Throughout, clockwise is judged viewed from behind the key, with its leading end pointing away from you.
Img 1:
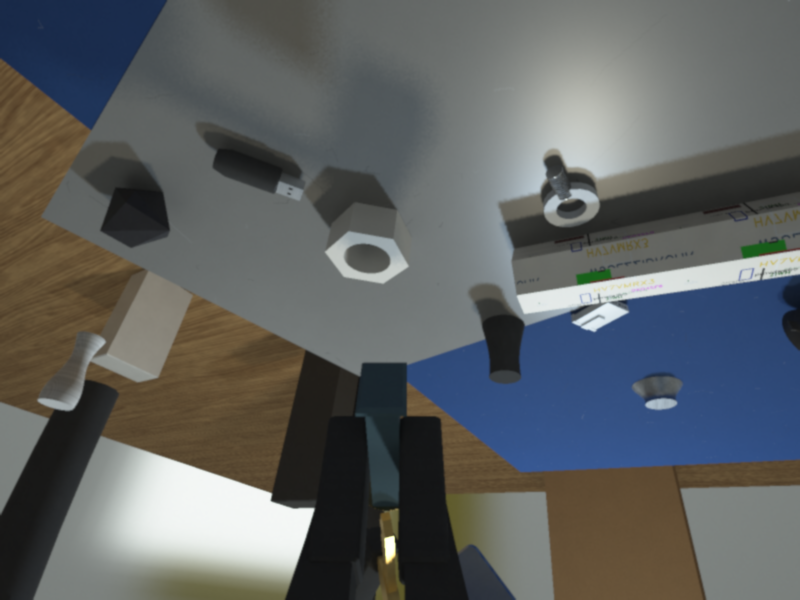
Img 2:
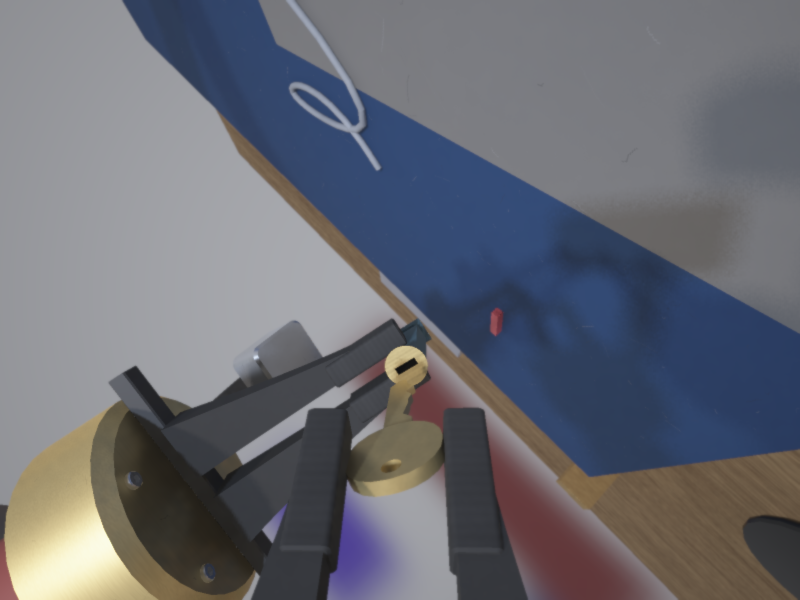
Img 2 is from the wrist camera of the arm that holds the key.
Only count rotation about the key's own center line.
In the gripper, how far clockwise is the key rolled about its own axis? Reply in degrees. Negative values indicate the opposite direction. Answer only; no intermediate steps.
-16
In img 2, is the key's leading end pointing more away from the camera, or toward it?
away
